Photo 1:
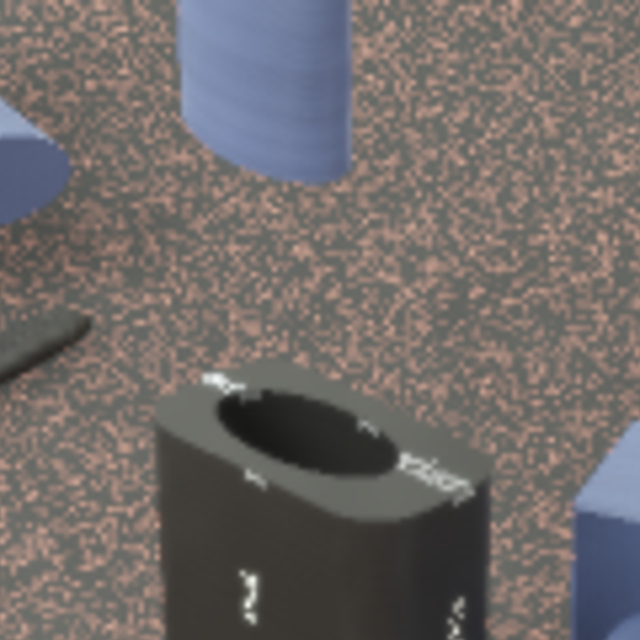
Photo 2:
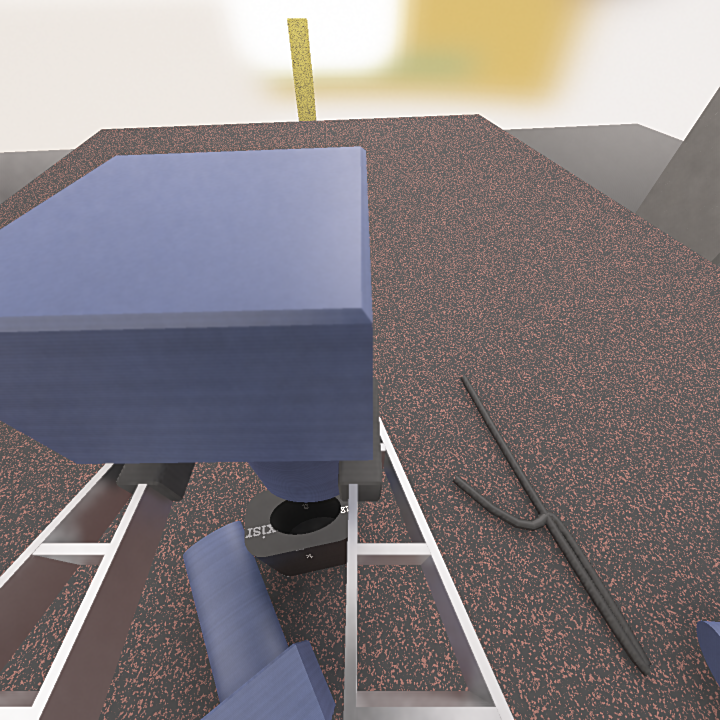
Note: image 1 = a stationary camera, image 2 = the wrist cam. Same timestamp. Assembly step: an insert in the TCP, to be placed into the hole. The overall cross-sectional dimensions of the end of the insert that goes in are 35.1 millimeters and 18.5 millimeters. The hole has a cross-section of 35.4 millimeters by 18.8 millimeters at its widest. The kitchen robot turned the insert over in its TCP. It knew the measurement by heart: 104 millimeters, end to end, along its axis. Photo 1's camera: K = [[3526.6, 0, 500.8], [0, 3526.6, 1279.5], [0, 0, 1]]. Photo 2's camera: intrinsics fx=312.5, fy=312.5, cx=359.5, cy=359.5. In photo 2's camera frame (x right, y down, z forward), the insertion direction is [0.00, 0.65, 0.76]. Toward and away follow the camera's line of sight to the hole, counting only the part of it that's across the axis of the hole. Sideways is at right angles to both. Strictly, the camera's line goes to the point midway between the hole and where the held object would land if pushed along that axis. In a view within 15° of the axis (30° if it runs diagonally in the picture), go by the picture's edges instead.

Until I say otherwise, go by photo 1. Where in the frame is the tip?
(265, 135)
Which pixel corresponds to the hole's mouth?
(306, 433)
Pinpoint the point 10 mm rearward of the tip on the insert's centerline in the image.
(264, 67)
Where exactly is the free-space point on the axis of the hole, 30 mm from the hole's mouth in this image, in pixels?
(302, 245)
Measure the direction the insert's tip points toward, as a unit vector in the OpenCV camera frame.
[-0.03, 0.74, 0.68]
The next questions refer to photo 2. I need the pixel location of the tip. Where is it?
(308, 477)
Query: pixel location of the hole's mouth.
(305, 512)
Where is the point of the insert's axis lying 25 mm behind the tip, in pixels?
(297, 449)
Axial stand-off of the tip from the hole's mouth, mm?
44.5 mm
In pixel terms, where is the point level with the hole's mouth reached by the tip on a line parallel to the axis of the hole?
(319, 509)
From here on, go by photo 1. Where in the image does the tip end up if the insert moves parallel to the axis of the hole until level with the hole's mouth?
(273, 417)
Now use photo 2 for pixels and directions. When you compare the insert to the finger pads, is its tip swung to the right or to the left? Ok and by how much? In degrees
2° right
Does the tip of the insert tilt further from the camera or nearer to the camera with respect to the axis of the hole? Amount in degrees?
1° nearer
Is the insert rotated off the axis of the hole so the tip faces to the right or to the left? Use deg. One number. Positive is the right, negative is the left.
+1
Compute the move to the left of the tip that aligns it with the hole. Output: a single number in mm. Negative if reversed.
+6.8
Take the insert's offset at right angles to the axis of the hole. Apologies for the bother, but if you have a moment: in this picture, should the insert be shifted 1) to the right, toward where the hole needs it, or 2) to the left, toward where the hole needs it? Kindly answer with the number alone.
2
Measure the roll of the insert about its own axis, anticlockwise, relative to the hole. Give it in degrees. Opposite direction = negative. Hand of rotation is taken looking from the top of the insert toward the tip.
-11
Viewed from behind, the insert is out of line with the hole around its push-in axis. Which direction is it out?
Clockwise
